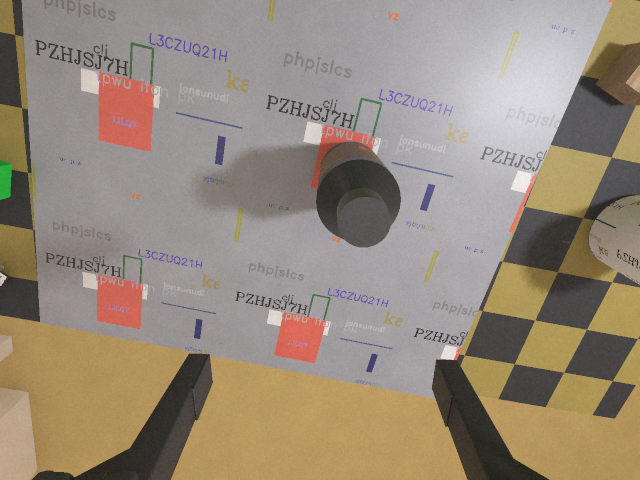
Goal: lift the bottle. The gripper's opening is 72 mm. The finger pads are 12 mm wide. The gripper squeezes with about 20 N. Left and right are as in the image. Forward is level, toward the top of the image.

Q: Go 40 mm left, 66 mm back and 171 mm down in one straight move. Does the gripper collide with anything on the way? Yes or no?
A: No
